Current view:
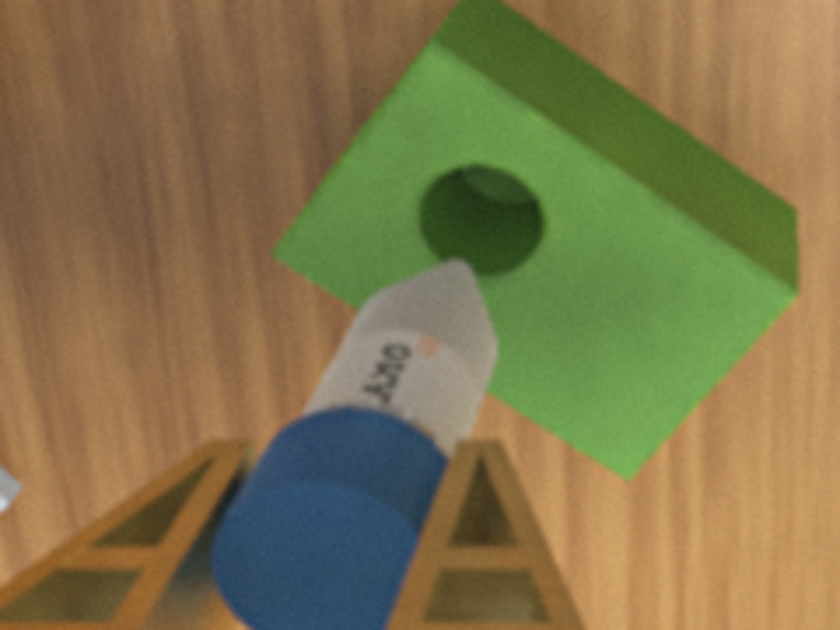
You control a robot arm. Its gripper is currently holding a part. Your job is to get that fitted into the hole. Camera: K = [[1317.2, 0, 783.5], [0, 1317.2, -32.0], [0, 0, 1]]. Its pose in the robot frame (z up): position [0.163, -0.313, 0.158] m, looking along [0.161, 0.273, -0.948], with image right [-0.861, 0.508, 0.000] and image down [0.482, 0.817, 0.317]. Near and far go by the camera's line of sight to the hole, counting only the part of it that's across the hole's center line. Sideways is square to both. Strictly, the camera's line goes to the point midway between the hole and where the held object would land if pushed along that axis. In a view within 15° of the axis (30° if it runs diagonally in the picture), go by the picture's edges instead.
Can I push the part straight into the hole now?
Yes. It's lined up and straight, so guide it straight in.

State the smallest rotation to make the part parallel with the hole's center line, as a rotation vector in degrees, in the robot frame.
[0, 0, 0]

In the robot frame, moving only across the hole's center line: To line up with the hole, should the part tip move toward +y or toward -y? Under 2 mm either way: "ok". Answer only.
ok

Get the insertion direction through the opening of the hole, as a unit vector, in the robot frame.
[0.00, 0.00, -1.00]

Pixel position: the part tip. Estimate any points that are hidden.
(456, 274)

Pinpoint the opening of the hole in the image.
(479, 225)

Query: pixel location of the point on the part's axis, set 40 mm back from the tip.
(335, 542)

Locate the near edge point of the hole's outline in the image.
(502, 173)

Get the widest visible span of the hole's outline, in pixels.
128 px

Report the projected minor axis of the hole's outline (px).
110 px

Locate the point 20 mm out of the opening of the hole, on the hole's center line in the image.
(436, 323)

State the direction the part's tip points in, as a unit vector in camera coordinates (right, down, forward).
[0.00, -0.32, 0.95]

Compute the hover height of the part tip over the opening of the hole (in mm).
10.7 mm

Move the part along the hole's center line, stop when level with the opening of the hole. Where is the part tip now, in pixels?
(477, 225)

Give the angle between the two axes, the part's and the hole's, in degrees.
0°
